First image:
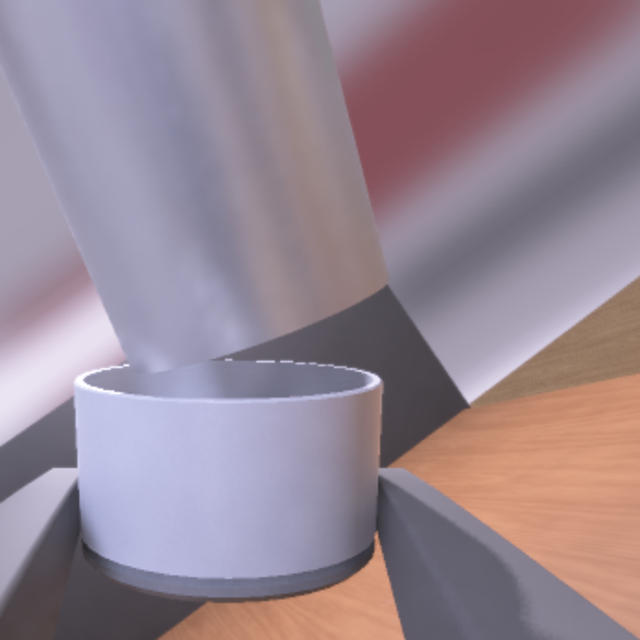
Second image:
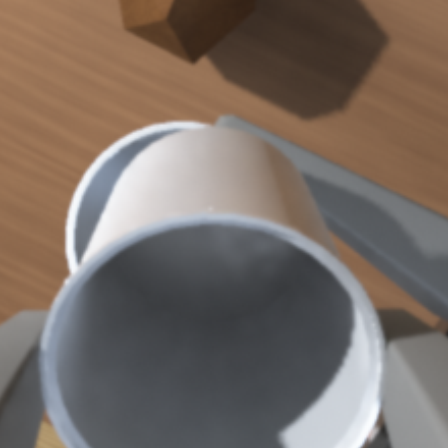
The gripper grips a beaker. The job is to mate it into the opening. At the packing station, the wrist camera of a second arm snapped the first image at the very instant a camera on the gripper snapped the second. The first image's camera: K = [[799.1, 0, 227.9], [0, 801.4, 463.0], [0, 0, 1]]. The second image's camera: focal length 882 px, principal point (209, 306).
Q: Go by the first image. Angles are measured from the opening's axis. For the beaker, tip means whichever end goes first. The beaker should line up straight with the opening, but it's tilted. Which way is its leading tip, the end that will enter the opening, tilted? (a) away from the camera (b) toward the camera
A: a

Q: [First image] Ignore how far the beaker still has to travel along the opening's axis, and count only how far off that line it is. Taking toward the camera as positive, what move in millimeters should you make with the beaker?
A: -2.6 mm

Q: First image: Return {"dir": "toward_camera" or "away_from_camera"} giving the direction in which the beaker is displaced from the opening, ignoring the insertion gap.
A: {"dir": "toward_camera"}

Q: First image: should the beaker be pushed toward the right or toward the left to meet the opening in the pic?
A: toward the left

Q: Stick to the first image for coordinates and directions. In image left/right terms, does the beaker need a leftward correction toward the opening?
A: Yes

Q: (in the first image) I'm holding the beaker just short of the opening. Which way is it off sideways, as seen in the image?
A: Right.

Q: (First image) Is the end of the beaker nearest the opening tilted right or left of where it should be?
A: right

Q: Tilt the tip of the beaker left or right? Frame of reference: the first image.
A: Left
